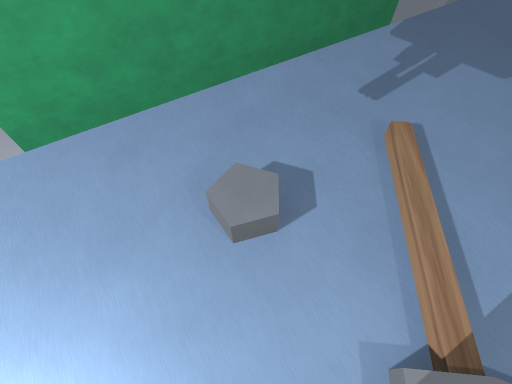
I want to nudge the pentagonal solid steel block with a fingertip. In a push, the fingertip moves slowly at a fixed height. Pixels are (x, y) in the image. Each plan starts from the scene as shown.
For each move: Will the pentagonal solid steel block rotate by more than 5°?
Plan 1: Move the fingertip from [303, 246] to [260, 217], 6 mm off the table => No.
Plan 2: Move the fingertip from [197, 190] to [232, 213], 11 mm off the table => Yes.
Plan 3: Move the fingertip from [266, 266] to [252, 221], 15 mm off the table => No.
